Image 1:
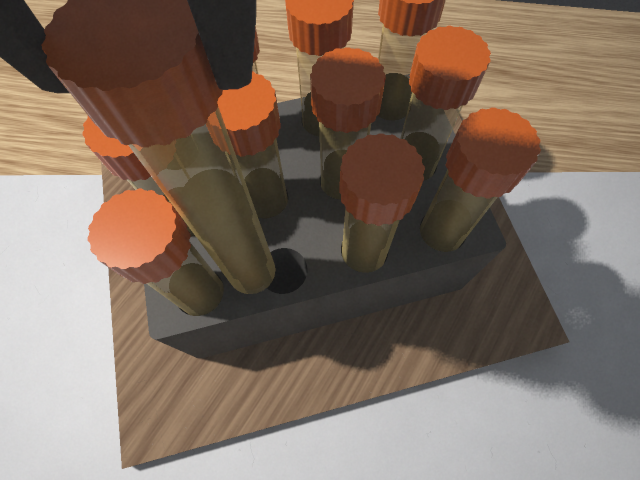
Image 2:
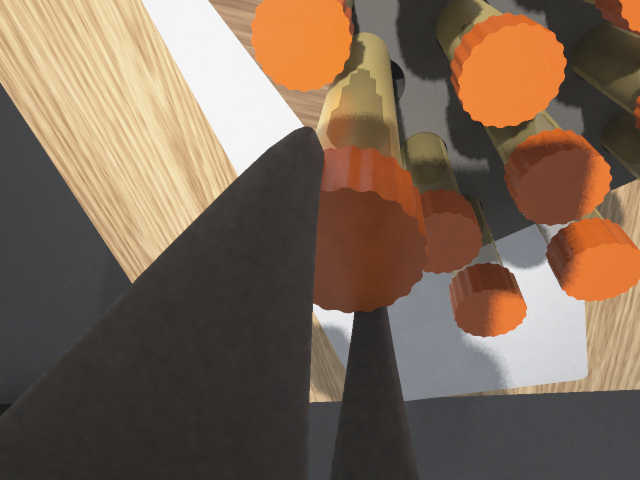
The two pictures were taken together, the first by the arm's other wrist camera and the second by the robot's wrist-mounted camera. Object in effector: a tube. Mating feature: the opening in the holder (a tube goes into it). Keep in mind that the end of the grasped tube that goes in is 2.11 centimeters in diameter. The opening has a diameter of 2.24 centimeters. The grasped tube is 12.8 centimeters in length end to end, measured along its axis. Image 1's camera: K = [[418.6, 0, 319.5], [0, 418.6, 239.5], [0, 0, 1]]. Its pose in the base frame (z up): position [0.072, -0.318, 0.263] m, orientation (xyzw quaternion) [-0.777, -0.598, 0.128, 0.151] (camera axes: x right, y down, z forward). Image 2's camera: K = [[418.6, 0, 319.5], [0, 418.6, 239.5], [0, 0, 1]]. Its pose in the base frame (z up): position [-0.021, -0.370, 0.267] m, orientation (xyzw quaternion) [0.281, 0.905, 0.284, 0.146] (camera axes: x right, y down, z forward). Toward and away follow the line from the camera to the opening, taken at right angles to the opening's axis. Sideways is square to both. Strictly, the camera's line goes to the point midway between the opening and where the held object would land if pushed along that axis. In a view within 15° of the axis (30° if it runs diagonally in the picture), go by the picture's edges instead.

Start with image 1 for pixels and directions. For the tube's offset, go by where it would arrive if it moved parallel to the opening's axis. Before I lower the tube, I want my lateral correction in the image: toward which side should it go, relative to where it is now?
The right.

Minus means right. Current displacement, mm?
13.2 mm
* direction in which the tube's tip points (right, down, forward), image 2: [0.10, -0.60, 0.80]
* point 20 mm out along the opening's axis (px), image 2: (379, 100)
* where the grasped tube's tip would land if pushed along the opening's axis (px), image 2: (363, 56)
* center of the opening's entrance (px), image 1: (283, 270)
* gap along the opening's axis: 6.1 mm
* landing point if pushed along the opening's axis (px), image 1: (254, 275)
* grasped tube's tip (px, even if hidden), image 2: (363, 60)
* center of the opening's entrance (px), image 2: (379, 85)
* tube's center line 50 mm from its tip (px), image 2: (360, 101)
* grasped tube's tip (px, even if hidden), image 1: (252, 271)

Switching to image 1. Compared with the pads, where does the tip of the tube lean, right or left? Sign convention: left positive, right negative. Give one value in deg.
0
